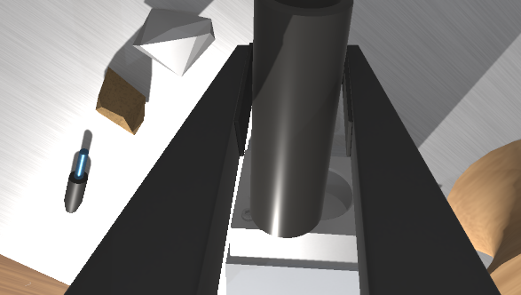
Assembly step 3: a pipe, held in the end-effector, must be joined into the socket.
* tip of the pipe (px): (286, 207)
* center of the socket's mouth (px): (318, 190)
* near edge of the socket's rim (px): (316, 217)
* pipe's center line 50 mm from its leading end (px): (297, 80)
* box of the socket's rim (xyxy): [284, 167, 352, 218]
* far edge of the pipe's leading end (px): (290, 181)
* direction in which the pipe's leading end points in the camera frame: [-0.09, 0.83, 0.56]
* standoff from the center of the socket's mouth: 8 mm
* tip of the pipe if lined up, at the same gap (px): (321, 175)
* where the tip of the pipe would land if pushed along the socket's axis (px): (285, 223)
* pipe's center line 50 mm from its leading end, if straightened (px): (297, 78)
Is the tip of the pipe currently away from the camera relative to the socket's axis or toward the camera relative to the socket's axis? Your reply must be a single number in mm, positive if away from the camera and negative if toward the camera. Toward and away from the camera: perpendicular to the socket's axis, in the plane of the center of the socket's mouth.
-16
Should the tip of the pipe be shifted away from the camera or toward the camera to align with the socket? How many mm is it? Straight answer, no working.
away, 16 mm
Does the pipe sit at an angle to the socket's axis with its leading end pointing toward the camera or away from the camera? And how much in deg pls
away, 1°
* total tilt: 1°
